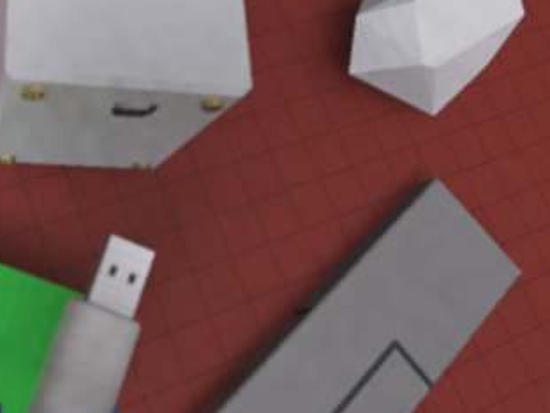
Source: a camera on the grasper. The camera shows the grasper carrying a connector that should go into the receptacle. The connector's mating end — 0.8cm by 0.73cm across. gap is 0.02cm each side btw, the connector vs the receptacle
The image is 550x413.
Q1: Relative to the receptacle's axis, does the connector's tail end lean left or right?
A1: Left

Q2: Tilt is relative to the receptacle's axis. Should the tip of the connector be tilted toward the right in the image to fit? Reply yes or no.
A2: no

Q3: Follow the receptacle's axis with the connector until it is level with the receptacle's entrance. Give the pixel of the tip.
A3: (124, 109)

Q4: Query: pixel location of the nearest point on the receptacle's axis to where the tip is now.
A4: (137, 244)

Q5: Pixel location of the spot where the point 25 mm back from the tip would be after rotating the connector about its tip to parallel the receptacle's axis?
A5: (131, 398)

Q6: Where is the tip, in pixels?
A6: (127, 243)

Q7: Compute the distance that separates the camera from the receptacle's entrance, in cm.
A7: 12.8 cm

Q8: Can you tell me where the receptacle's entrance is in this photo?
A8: (132, 110)

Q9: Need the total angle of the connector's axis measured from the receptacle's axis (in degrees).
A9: 21 deg
